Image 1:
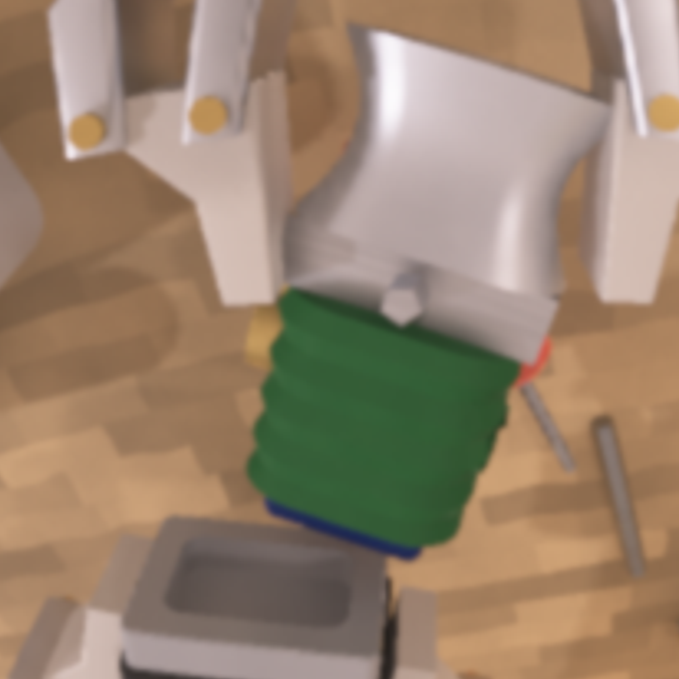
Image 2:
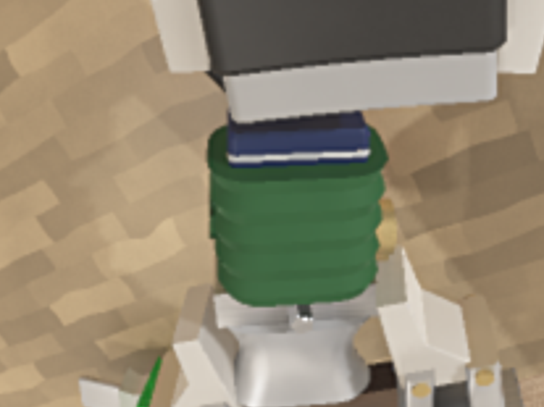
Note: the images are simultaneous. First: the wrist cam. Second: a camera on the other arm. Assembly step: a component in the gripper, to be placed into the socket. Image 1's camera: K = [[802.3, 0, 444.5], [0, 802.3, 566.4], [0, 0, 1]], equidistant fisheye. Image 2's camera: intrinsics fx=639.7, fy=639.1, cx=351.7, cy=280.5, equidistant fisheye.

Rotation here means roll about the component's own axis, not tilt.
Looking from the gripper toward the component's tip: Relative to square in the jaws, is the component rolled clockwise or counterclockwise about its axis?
clockwise

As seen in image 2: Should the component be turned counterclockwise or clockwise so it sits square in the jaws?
clockwise

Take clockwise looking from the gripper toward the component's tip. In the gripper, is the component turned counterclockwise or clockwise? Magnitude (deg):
10° clockwise
